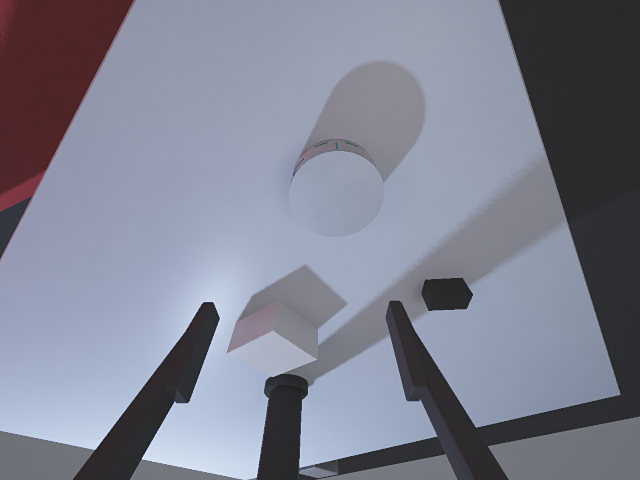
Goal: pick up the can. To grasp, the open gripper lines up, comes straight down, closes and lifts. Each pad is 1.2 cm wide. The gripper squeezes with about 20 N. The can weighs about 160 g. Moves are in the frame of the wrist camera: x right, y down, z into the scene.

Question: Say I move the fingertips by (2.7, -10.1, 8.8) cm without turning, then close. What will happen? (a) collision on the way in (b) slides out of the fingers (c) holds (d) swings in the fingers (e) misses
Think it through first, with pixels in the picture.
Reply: Open fingertips: (286, 171) and (390, 170)
Their height above the table: 1.7 cm
Way in: clear.
The fingers overlap it by 1.8 cm from their tips.
Width at the pads: 8.0 cm
Once gripped, the pads press on it about 20° from head-on.
Weight: about 160 g
Center of mass: (335, 190), 1.9 cm horizontally from the middle of where it's gripped
The pads can hold that.
Answer: c

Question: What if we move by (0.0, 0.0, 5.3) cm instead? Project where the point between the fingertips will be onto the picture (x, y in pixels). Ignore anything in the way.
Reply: (307, 290)

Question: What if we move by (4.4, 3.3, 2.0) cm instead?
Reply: (373, 351)

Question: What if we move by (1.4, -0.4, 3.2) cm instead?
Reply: (326, 291)

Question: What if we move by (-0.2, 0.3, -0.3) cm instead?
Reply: (297, 317)

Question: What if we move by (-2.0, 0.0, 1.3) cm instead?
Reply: (271, 303)

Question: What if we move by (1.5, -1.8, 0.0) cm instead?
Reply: (328, 277)

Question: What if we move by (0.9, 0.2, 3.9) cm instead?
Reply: (319, 296)

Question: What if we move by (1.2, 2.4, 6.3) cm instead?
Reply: (322, 317)
